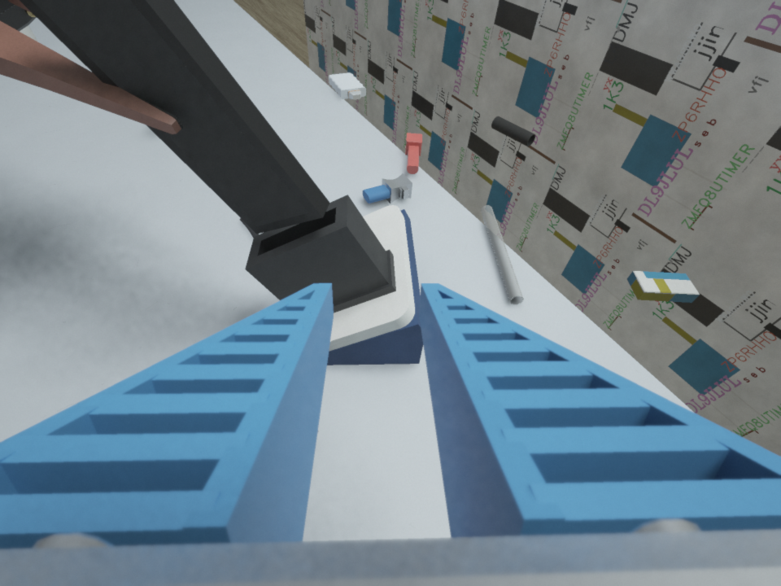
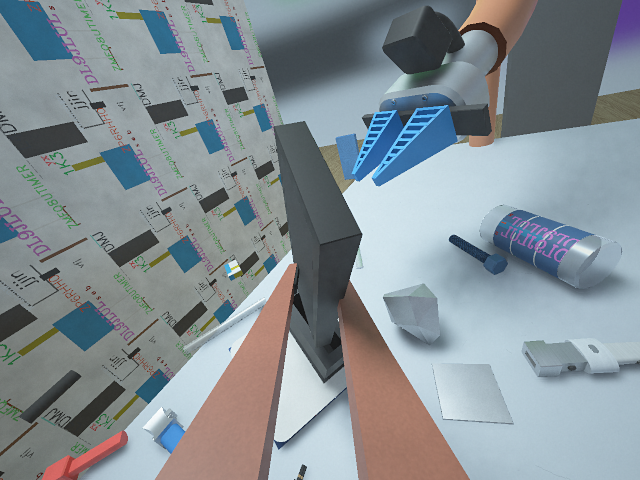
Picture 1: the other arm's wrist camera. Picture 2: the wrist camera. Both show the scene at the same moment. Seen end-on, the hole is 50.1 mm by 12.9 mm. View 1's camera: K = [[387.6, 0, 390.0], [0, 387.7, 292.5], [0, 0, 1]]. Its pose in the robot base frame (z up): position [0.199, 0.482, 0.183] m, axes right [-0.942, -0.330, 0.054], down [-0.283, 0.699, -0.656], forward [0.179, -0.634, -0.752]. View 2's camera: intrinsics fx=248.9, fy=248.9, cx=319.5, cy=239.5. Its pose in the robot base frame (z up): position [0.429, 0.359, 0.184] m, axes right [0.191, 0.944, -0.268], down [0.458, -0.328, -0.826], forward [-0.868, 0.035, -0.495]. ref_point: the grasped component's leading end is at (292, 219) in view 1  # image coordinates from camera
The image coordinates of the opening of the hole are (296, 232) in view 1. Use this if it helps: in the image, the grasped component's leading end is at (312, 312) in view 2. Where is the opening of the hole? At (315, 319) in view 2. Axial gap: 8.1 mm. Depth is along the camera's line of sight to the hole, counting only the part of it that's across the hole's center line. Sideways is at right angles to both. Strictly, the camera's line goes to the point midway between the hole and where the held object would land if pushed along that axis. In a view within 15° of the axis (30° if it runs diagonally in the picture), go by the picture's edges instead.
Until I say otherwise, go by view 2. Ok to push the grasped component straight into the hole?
Not yet. Swing the grasped component's back end 3° away from the camera, pivoting on its tip. Turn it 18° counterclockwise, as seen from its back end. Move the grasped component 2 mm right and 3 mm toward the camera. Then slide it straight in.
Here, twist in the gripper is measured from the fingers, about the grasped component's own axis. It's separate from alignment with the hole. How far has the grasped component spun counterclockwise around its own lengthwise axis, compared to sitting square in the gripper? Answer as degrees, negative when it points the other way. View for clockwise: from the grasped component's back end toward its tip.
18
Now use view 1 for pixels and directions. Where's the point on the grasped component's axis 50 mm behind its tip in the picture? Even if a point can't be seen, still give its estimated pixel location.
(220, 138)
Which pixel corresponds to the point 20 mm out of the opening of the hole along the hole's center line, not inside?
(272, 205)
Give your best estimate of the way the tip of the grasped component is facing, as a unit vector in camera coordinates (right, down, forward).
[0.46, 0.58, 0.67]
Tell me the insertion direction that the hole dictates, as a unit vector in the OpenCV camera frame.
[0.43, 0.58, 0.70]
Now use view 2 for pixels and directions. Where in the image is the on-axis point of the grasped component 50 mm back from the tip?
(312, 285)
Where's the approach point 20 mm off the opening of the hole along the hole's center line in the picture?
(315, 310)
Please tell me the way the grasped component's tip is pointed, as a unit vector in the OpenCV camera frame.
[-0.02, 0.54, 0.84]
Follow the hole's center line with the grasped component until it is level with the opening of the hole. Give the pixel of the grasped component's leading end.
(312, 316)
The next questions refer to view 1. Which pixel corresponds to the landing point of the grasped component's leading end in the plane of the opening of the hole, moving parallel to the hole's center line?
(301, 229)
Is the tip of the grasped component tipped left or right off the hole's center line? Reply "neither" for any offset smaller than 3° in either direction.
neither
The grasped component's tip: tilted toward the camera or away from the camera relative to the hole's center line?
toward
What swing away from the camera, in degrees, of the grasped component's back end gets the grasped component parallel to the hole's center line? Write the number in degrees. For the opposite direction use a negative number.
-2
